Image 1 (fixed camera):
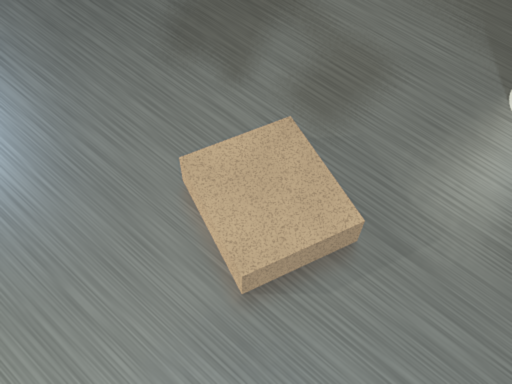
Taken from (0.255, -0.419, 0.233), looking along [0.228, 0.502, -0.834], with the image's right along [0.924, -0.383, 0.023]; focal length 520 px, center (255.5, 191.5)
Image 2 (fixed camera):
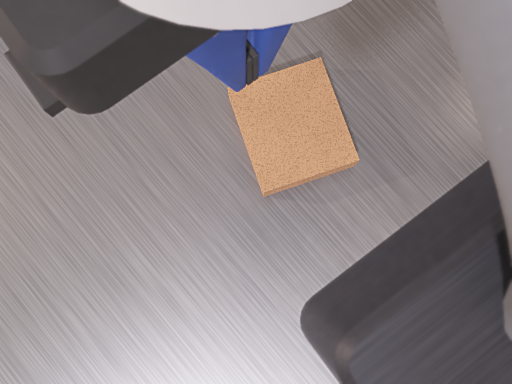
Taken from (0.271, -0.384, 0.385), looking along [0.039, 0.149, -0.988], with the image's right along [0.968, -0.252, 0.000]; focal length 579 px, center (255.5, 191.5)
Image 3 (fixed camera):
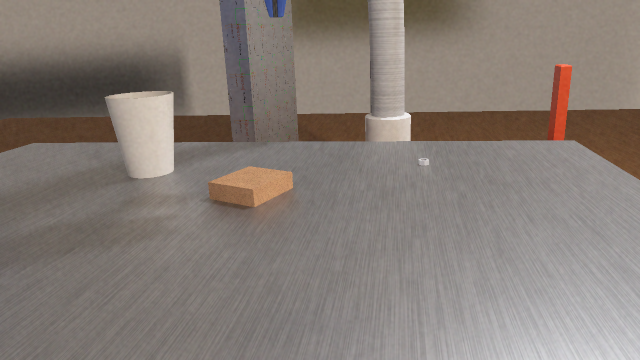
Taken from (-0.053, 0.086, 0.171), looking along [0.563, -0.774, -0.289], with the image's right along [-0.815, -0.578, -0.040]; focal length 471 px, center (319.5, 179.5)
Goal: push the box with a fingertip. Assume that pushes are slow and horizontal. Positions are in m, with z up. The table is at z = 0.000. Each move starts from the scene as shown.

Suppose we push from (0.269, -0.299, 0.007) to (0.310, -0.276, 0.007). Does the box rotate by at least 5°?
Yes

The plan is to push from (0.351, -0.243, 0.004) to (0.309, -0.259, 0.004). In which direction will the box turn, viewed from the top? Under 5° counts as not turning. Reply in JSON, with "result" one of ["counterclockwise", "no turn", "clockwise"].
{"result": "counterclockwise"}

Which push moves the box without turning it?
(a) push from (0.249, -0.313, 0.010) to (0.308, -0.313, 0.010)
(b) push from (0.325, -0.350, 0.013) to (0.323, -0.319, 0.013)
(b)
